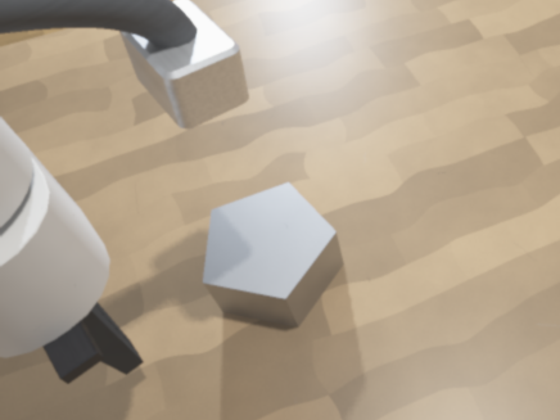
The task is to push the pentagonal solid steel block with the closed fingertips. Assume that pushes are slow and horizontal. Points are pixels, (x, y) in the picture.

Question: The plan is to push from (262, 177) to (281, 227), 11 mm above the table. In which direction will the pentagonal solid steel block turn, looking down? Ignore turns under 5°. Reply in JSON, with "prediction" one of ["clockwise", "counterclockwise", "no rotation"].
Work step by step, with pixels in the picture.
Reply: In the picture, it goes mostly down.
The center of mass is at (272, 255). Projected to the push's height, it's at (274, 261).
The push's line passes right of the center of mass.
Pushing down, right of the center of mass, turns it clockwise.
Answer: {"prediction": "clockwise"}
